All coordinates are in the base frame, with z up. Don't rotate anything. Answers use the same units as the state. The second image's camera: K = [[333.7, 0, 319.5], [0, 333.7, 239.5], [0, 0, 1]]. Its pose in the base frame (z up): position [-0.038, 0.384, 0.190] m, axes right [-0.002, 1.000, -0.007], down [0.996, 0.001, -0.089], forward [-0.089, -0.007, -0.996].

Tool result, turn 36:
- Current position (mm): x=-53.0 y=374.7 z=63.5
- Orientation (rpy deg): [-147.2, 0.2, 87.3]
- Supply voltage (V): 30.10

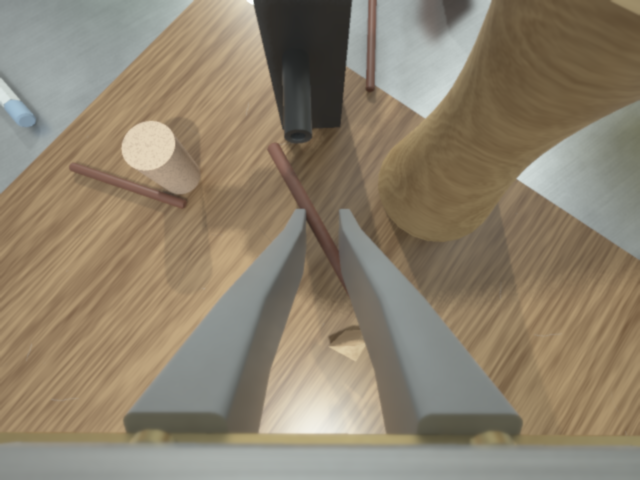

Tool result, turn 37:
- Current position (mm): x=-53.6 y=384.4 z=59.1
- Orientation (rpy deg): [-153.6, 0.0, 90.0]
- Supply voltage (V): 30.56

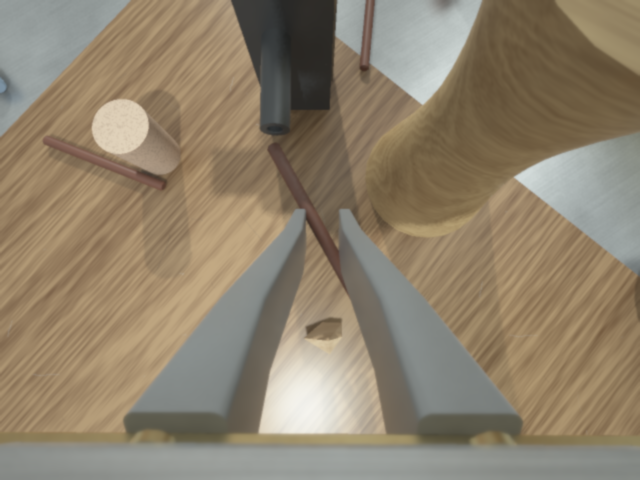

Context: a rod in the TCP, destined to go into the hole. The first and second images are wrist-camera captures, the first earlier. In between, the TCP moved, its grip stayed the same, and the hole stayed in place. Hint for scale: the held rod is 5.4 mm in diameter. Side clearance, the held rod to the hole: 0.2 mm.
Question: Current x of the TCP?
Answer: -53.6
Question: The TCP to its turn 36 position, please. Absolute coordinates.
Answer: x=-53.0 y=374.7 z=63.5
